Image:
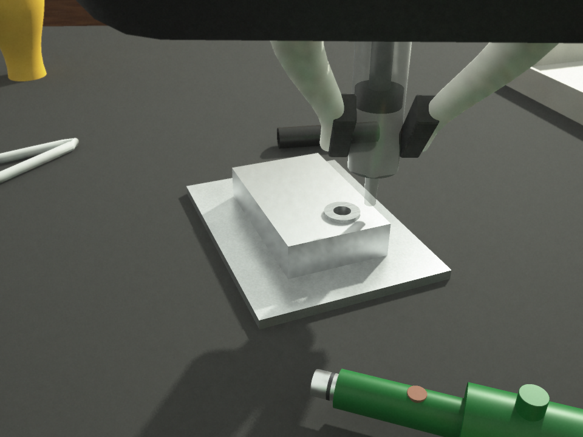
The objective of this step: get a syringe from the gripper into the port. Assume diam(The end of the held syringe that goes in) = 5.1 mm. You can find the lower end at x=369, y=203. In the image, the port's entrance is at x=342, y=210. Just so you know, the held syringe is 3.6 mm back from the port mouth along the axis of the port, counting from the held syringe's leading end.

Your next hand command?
Move the syringe 0.0100 m to the left. Then slide it straight in.
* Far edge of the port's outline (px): x=342, y=206
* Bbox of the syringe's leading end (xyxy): [364, 200, 375, 206]
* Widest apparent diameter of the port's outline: 18 px
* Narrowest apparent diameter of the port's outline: 9 px
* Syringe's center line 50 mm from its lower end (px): x=380, y=69
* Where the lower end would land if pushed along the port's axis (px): x=369, y=211
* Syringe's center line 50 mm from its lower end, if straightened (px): x=380, y=69
